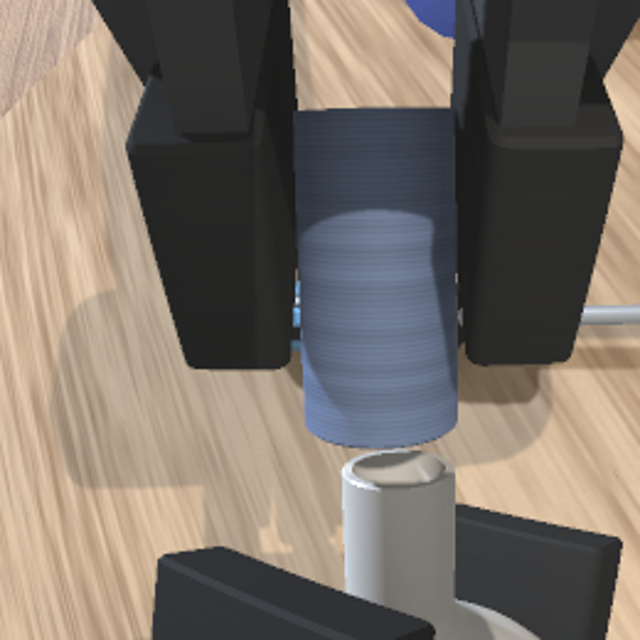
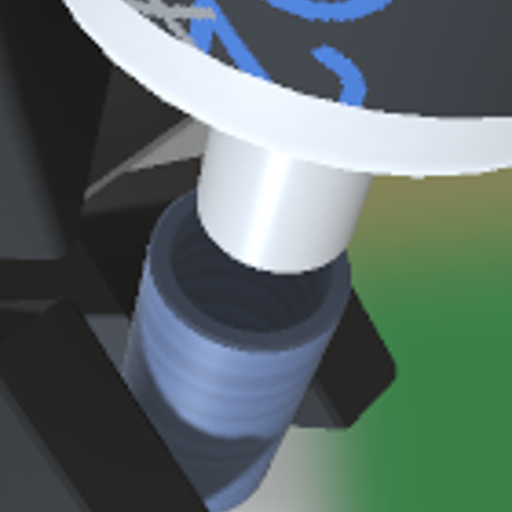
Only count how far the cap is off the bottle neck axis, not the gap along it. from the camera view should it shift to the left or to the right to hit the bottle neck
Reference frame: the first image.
to the right
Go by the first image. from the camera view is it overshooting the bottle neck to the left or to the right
to the left
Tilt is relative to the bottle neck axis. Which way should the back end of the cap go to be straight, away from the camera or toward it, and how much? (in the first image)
Away from the camera, 2 degrees.
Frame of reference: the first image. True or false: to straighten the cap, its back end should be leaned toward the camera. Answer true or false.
false
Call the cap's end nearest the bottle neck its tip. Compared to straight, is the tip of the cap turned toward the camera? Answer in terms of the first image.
No
